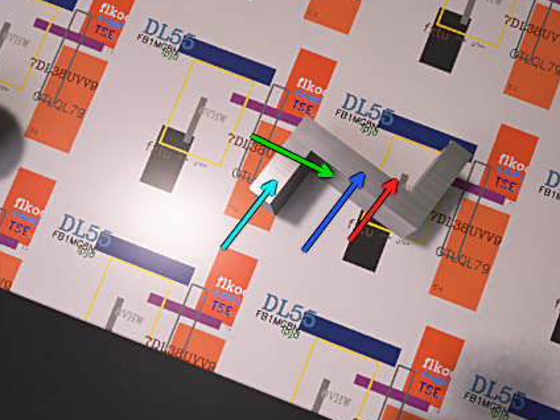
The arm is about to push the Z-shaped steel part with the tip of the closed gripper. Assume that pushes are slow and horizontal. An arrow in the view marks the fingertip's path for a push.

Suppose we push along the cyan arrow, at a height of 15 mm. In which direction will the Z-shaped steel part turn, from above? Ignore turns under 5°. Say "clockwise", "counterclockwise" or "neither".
clockwise
